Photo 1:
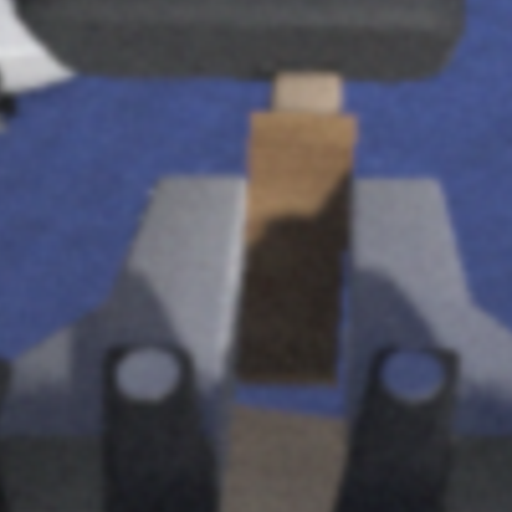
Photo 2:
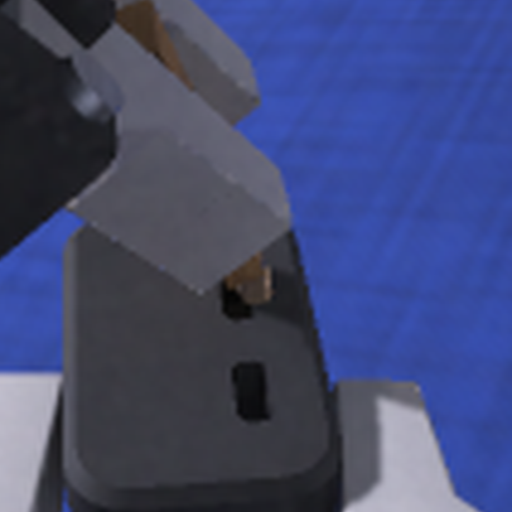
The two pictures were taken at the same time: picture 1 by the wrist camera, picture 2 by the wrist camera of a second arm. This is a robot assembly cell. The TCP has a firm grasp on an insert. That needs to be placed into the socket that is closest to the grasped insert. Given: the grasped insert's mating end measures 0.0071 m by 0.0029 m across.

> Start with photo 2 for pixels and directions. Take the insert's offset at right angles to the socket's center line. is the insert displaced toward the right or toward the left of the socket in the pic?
toward the right
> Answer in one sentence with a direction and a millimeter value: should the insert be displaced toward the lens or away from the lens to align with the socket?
It should be displaced 1.2 mm toward the lens.
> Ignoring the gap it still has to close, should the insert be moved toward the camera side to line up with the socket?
Yes
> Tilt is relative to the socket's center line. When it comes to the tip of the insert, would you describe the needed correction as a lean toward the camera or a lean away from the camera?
Toward
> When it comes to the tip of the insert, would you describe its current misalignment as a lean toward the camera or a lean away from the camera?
Away
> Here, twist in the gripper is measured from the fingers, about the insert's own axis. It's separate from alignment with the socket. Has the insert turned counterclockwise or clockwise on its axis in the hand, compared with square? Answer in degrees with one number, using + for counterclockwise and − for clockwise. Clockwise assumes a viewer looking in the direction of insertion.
0
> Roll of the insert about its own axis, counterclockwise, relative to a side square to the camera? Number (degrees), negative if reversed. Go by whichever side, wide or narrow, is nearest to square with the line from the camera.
-9
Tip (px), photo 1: (306, 81)
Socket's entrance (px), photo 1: (297, 68)
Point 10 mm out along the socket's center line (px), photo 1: (294, 167)
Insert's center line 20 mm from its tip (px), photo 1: (294, 262)
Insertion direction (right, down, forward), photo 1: [0.00, -0.98, 0.20]
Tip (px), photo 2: (255, 280)
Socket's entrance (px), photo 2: (237, 294)
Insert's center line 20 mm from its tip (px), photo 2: (185, 133)
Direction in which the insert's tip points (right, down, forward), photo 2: [0.32, 0.64, 0.70]
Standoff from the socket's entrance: 0.9 mm
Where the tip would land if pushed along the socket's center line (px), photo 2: (255, 286)
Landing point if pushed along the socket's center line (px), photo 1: (306, 72)
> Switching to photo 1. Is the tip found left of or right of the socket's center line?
Right
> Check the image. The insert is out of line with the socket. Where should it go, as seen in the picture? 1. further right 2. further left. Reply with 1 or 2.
2
